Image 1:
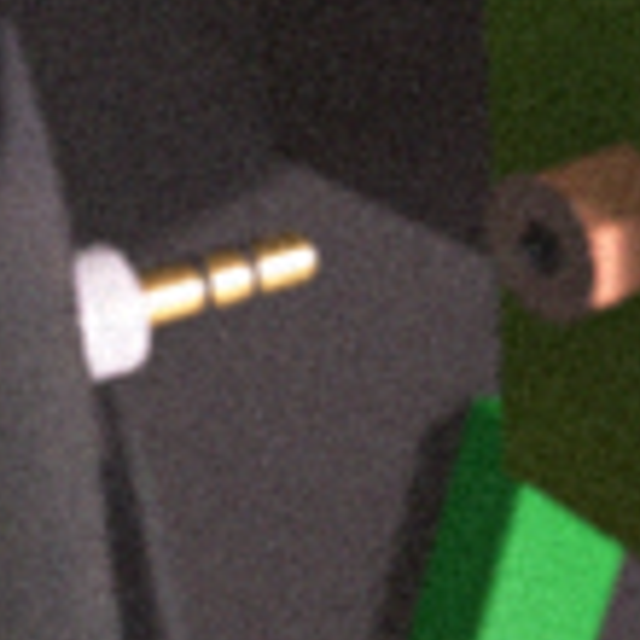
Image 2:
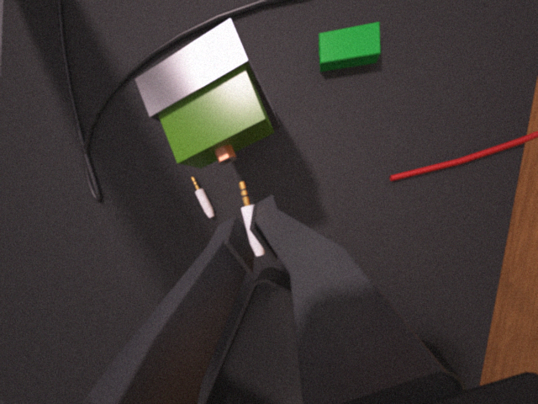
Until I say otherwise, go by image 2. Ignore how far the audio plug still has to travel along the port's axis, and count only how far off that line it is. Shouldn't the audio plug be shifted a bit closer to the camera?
Yes

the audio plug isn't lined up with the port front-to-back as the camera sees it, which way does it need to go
forward, toward the camera

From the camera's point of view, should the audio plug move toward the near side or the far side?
Toward the near side.

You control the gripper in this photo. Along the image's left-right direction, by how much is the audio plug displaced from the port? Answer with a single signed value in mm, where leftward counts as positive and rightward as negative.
-2.5 mm

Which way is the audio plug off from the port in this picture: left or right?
right

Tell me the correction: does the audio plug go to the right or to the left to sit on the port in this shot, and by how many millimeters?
To the left, 2.5 millimeters

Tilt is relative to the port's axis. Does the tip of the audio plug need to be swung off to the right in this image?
No.

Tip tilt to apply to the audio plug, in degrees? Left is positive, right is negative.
+7°
